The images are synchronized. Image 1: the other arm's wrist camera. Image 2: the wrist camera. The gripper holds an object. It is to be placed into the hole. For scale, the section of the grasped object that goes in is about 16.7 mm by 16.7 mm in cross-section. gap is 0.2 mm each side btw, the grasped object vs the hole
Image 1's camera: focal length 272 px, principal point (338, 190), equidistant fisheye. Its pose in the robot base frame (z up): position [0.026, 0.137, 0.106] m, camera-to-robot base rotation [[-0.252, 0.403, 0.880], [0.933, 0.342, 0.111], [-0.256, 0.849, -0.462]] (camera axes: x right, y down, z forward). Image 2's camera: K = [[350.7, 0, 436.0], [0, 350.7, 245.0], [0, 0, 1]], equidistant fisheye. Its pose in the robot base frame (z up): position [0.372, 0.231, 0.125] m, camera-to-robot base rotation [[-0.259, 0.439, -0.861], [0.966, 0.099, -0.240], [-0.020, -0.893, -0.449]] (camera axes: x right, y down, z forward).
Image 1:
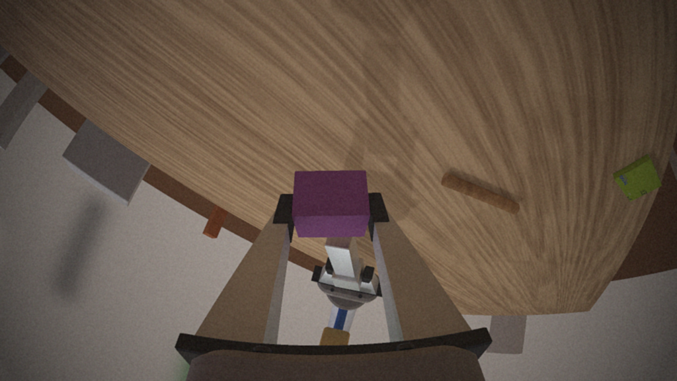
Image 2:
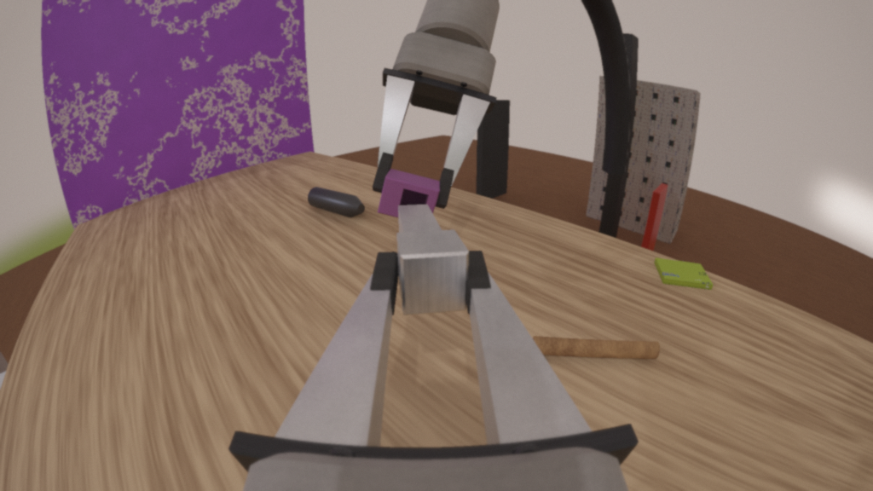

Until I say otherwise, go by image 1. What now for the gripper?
Tilt the object's tail end 8 deg left and 5 deg away from the camera, pivoting on its leading end. Turn it 15 deg clockwise, as seen from its tail end. Move the object 2 mm left. Then slide it straight in.
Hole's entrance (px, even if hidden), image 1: (337, 216)
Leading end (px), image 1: (339, 236)
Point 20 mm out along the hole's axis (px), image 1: (336, 230)
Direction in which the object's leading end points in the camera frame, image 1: [-0.12, -0.60, -0.79]
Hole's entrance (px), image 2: (413, 203)
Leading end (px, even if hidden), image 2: (413, 218)
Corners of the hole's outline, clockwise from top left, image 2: (403, 188), (428, 194), (422, 218), (397, 212)
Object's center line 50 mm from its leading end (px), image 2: (423, 249)
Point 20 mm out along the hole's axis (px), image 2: (410, 213)
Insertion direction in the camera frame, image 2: [0.00, -0.40, 0.92]
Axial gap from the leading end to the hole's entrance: 30 mm
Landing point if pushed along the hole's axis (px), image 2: (416, 203)
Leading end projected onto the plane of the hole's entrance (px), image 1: (340, 217)
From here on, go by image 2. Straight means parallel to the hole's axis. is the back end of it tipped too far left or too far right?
right
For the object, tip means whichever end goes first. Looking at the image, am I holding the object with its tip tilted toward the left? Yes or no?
Yes
